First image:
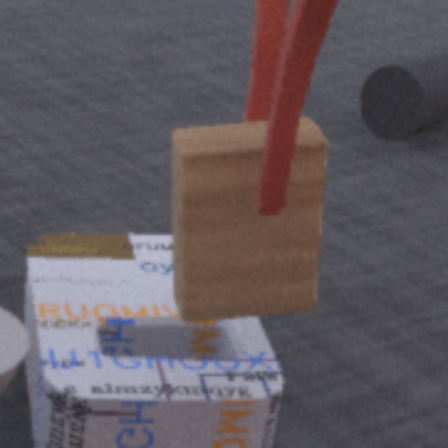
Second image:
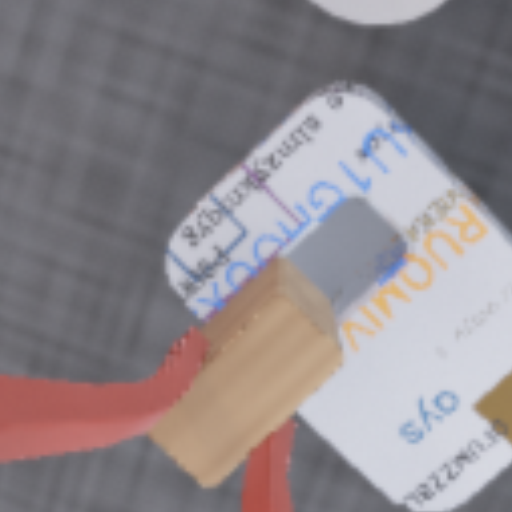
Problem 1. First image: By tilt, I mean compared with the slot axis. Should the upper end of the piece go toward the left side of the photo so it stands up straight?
No
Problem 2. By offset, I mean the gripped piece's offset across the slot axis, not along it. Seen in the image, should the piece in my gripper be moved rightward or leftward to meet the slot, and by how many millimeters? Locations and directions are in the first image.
Leftward, 13.4 mm
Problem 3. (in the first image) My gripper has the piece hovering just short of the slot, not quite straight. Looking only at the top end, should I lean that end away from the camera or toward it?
Away from the camera.
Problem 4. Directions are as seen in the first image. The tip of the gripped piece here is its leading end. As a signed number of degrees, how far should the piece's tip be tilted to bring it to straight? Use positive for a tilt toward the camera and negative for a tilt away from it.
+1.7°
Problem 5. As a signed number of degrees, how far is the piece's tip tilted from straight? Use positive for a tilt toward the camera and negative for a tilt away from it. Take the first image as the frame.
-1.7°
